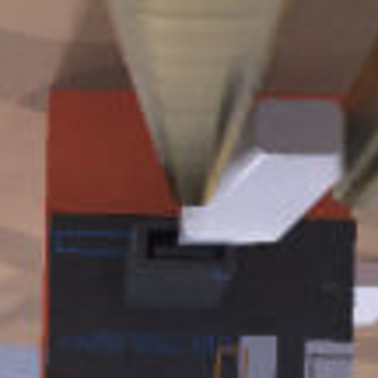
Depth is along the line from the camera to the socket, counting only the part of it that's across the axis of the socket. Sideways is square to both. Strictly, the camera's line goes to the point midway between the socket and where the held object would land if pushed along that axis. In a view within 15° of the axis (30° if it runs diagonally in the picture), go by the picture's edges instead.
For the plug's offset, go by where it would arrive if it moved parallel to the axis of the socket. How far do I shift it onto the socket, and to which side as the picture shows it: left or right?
3.6 mm to the left

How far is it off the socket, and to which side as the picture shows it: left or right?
3.6 mm to the right

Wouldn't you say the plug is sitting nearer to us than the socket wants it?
No

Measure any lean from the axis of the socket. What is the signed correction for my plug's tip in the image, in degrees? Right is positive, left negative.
5°

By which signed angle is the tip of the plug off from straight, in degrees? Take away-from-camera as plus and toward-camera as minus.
+3°

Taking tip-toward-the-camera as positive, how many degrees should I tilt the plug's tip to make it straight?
3 degrees

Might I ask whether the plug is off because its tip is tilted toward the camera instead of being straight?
No
